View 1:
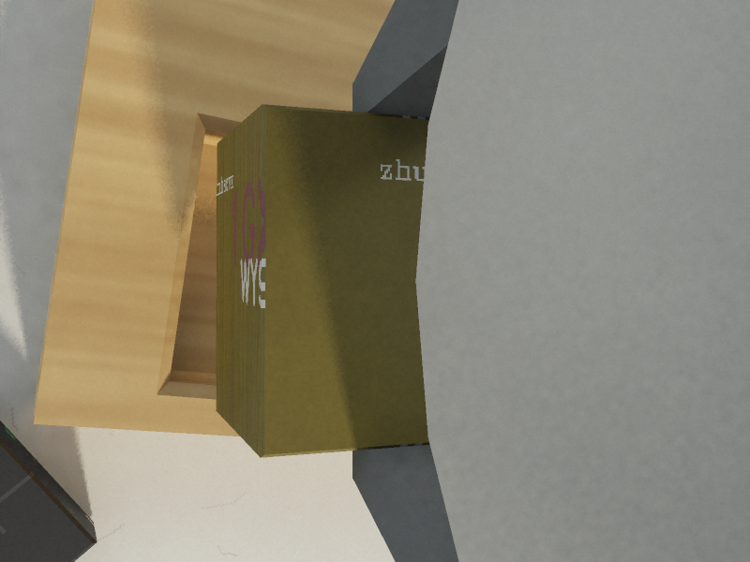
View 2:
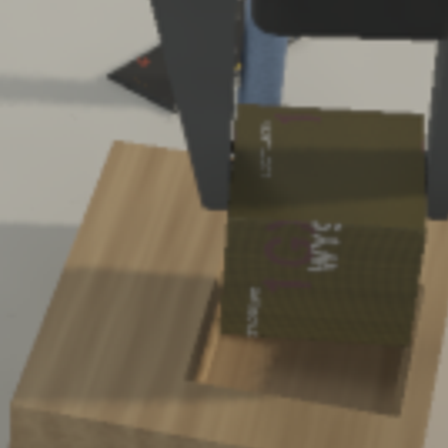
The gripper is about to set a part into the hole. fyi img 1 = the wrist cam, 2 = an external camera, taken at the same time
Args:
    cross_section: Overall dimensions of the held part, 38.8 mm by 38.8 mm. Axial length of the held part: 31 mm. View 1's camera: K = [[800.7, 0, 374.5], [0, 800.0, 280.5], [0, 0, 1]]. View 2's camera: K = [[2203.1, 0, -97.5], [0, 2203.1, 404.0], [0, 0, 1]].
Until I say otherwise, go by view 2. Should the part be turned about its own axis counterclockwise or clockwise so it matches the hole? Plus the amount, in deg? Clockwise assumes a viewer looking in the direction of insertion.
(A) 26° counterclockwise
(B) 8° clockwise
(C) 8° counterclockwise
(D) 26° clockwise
B
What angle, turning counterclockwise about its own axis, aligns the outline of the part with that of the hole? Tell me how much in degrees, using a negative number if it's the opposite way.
-8
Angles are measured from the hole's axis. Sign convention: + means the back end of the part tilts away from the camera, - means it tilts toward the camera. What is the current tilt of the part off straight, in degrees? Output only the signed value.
-2
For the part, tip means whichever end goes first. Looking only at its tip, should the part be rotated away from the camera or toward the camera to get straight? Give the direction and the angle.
Toward the camera, 2°
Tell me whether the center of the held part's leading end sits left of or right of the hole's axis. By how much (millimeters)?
Right, 0.3 mm
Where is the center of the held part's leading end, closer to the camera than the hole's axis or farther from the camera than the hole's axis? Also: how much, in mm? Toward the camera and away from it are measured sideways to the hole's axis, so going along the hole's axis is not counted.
Farther, 0.7 mm
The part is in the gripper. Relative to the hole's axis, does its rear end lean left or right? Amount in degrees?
Left, 1°
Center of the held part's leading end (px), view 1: [342, 277]
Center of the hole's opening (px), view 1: [311, 273]
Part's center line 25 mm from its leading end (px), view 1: [405, 280]
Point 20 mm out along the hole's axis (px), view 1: [353, 276]
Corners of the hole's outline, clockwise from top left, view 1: [207, 127], [435, 175], [404, 402], [171, 383]
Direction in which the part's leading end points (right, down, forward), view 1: [-0.35, -0.02, 0.94]
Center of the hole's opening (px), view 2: [307, 331]
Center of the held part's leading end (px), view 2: [315, 280]
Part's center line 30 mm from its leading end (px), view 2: [327, 168]
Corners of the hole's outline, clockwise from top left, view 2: [230, 259], [415, 289], [391, 409], [194, 375]
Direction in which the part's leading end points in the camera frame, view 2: [0.05, 0.72, 0.69]
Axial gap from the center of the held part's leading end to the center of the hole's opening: 13.6 mm
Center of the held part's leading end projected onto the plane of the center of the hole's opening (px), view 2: [309, 329]
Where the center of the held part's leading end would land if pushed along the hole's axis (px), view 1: [315, 274]
